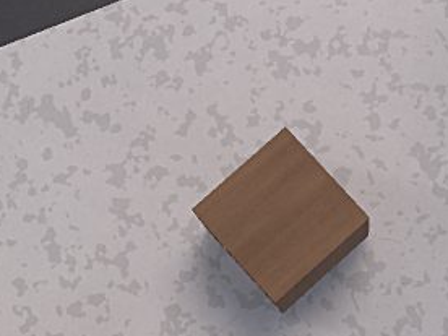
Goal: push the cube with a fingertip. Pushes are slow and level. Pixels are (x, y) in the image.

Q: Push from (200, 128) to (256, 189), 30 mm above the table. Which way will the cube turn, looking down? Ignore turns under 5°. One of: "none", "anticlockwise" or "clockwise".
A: none
